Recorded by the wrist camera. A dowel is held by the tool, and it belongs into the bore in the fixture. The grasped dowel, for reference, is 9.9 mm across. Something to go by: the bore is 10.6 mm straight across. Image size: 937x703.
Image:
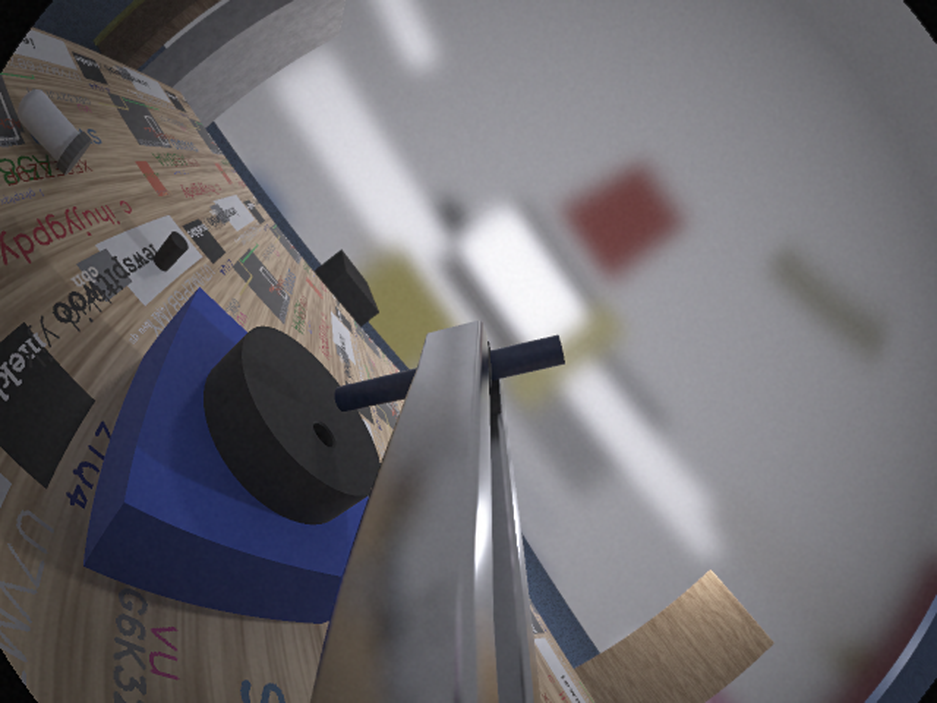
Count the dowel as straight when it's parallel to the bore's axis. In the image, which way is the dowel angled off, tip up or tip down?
Tip up
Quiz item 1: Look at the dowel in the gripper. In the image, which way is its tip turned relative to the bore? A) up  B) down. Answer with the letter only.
A
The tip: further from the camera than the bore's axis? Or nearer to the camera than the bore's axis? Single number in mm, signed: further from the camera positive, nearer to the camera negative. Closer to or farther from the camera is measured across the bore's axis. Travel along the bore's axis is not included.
11.4
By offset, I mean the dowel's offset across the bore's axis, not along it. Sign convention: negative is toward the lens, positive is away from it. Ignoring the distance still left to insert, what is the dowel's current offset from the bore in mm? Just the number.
11.4
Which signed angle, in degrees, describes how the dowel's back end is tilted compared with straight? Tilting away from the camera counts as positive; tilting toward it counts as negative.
-16.3°
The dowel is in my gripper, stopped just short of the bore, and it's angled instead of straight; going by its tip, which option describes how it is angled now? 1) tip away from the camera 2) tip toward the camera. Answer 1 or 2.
1
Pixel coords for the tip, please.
[342, 399]
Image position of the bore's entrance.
[324, 434]
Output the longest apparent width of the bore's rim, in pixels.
29 px
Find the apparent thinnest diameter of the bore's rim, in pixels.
12 px
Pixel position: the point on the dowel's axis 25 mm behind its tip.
[399, 386]
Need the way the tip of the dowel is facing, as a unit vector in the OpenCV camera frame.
[-0.96, 0.22, 0.18]
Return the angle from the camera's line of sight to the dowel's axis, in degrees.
56.4 degrees
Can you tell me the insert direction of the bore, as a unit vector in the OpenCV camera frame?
[-0.81, 0.59, -0.04]
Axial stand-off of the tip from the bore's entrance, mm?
9.7 mm
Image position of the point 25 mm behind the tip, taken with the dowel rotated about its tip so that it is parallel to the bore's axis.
[392, 360]
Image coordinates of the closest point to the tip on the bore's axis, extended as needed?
[343, 419]
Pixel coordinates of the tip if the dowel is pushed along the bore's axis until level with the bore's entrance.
[324, 413]
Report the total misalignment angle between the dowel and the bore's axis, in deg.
26.3 degrees
